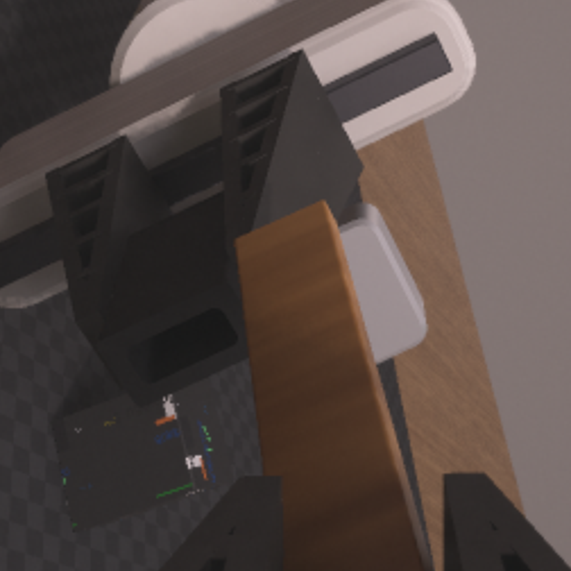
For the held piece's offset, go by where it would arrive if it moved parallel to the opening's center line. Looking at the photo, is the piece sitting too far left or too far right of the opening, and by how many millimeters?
Too far right, 14.4 mm
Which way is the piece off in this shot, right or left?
It's off to the right.
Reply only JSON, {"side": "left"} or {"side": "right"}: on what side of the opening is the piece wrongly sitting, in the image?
{"side": "right"}
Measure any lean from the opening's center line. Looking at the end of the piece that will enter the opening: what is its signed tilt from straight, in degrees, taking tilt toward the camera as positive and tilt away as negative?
9°
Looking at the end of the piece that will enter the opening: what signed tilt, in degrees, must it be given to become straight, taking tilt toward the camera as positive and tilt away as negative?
-9°
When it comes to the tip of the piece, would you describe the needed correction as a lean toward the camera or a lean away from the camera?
Away
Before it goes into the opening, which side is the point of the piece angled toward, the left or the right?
It's angled toward the left.
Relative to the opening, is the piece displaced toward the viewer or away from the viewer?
Toward the viewer
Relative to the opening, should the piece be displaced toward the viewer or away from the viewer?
Away from the viewer
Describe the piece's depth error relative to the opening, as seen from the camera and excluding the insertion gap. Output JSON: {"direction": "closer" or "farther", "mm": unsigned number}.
{"direction": "closer", "mm": 21.1}
